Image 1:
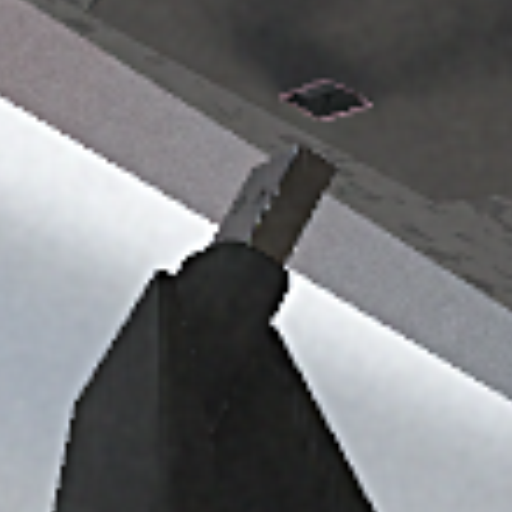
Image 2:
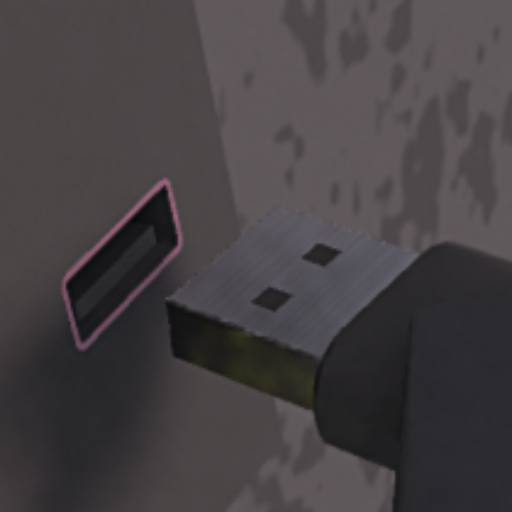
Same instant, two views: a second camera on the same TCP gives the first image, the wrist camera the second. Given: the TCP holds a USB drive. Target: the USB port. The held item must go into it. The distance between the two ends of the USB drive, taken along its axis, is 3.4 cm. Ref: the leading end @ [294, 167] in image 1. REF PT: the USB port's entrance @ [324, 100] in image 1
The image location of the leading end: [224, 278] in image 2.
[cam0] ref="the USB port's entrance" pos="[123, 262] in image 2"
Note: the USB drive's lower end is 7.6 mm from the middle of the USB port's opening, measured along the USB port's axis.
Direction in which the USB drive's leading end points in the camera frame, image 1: [0.50, -0.82, 0.27]
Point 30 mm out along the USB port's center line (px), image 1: [200, 370]
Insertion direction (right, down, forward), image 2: [-0.89, -0.18, 0.42]
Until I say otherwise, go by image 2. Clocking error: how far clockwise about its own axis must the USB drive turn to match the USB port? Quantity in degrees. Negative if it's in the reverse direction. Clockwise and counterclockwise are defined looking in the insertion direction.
0.0
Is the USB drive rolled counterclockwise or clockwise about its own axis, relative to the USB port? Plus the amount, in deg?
0.0°
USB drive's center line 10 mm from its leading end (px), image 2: [357, 328]
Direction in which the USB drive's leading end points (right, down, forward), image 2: [-0.84, -0.34, 0.42]
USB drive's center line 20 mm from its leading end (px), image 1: [199, 335]
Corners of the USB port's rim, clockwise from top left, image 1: [282, 98], [328, 80], [370, 103], [320, 118]
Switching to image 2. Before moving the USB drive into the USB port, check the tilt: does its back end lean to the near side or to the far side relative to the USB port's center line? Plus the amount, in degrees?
Near side, 1.4°
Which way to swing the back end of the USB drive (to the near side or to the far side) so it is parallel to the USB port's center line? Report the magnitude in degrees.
Far side, 1.4°
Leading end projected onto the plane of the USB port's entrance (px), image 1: [324, 100]
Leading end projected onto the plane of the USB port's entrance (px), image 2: [123, 261]
